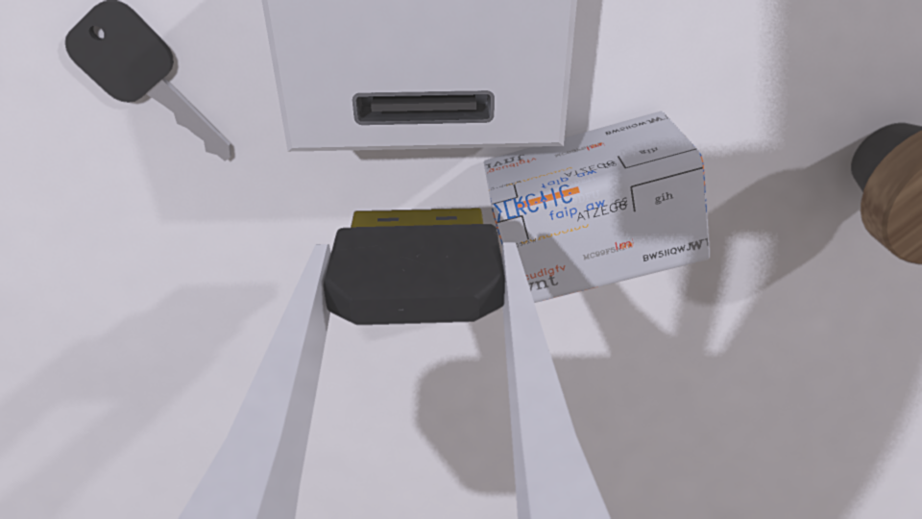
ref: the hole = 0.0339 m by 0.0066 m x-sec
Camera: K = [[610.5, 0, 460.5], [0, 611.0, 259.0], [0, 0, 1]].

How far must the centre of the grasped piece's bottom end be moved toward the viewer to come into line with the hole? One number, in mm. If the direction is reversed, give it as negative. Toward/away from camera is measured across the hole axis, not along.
26.4

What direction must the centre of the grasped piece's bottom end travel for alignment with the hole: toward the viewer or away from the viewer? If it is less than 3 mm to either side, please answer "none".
Toward

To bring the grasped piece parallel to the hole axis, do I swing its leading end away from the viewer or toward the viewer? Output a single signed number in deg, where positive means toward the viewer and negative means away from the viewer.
0
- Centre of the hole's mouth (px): x=424, y=108
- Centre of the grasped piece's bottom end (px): x=418, y=218
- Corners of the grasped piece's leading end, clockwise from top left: x=353, y=210, x=481, y=207, x=481, y=227, x=355, y=230
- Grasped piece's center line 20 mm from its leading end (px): x=416, y=260
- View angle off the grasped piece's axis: 30°
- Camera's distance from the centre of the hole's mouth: 15.9 cm
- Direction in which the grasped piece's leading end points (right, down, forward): [-0.04, -0.55, 0.83]
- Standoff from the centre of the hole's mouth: 10.2 mm
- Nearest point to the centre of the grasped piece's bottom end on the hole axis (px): x=423, y=122
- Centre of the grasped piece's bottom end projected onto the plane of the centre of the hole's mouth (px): x=418, y=200
